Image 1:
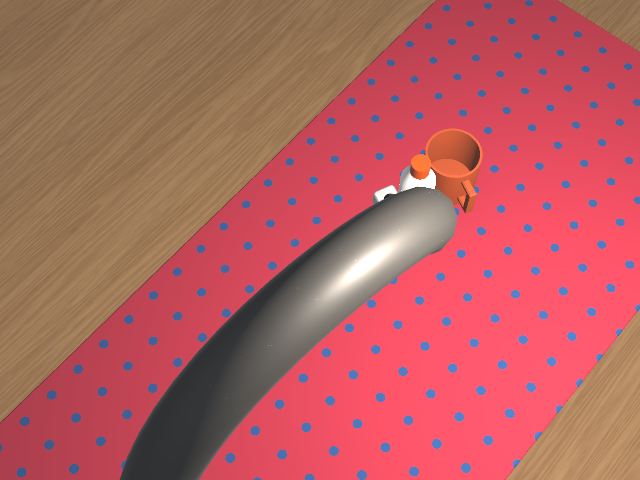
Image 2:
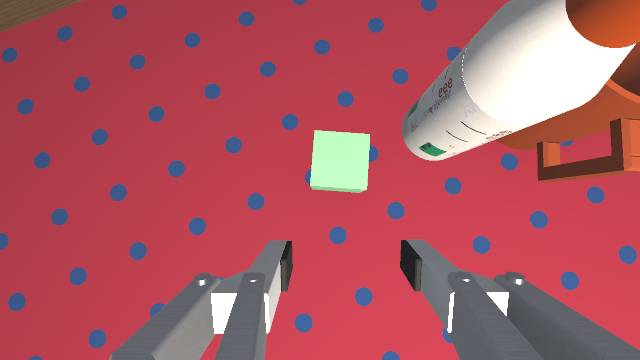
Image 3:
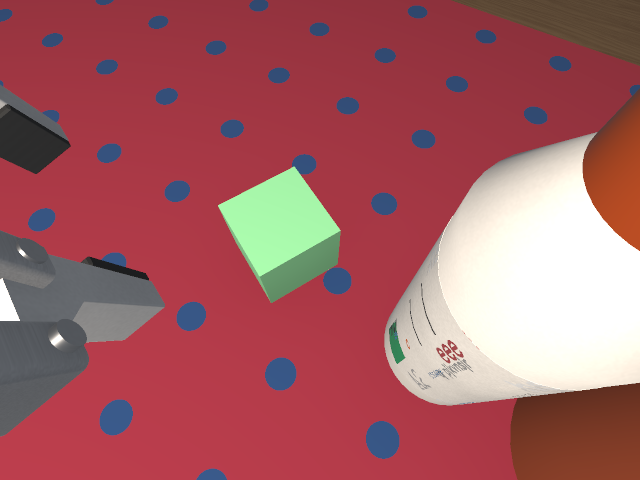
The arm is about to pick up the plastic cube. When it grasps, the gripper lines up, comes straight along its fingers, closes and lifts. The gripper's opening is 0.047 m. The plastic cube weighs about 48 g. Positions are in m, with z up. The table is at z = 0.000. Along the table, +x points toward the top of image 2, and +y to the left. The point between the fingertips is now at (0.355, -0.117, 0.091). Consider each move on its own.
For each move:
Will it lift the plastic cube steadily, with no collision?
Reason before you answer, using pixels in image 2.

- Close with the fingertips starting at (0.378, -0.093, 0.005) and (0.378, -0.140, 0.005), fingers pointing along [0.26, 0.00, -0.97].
Open fingertips: (305, 203) and (365, 203)
Their height above the table: 0.005 m
Way in: clear.
Between the pads: nothing. They close 0.002 m to the side of it.
Answer: No.

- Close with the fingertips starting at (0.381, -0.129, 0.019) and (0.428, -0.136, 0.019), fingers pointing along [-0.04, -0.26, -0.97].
Open fingertips: (353, 198) and (362, 136)
Their height above the table: 0.019 m
Way in: clear.
The fingers overlap it by 0.021 m from their tips.
Width at the pads: 0.037 m
Once gripped, the pads press on it head-on.
Weight: about 48 g
Center of mass: (338, 164)
The pads can hold that.
Answer: Yes.
